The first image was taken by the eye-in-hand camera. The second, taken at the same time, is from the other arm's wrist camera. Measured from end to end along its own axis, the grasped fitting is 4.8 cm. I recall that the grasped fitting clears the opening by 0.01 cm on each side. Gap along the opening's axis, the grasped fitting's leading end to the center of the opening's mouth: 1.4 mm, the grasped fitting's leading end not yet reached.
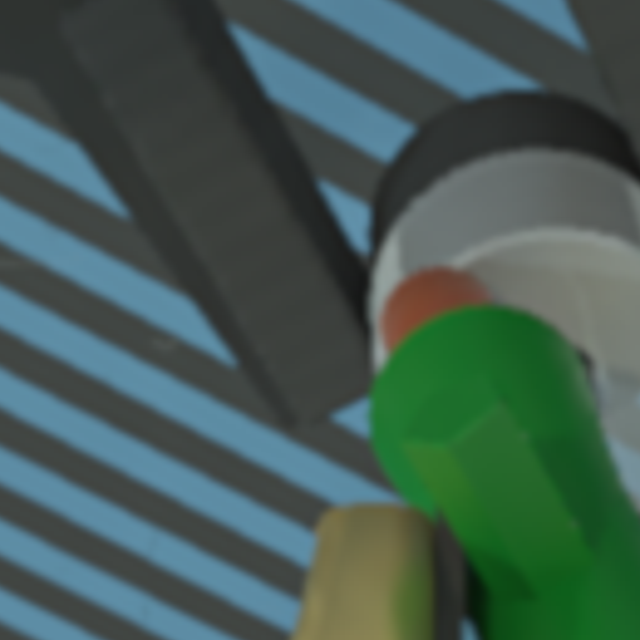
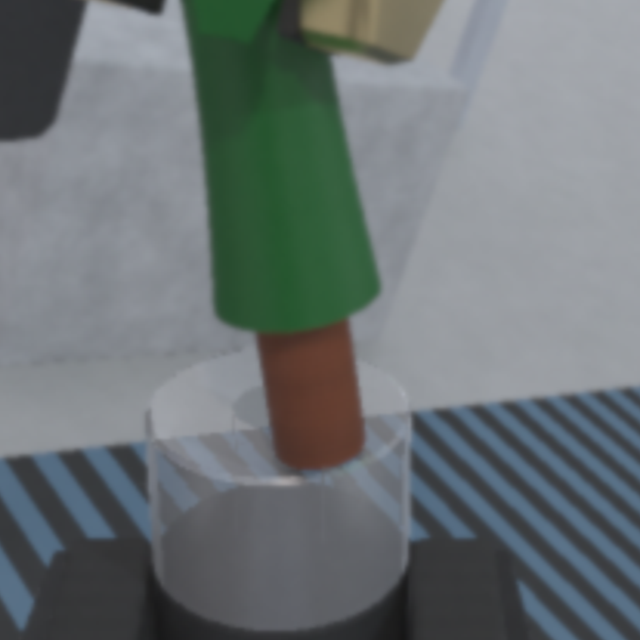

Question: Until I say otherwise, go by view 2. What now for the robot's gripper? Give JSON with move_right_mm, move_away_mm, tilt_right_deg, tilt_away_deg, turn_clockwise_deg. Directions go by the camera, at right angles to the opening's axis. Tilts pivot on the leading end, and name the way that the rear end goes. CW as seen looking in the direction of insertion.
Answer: {"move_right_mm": -3.0, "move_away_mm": 7.9, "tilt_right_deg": 7, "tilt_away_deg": -3, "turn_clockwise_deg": 0}
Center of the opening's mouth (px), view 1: (549, 395)
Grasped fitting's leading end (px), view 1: (436, 319)
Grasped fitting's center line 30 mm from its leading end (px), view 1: (565, 593)
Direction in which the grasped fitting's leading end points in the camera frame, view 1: [-0.20, -0.55, 0.81]
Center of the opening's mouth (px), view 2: (278, 406)
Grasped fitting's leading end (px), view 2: (320, 447)
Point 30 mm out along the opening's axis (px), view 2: (271, 14)
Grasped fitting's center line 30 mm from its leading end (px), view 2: (255, 23)
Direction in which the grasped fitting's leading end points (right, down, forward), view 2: [0.13, 0.94, 0.30]
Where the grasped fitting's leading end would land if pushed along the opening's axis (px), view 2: (320, 465)
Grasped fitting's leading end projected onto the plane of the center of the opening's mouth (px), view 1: (435, 308)
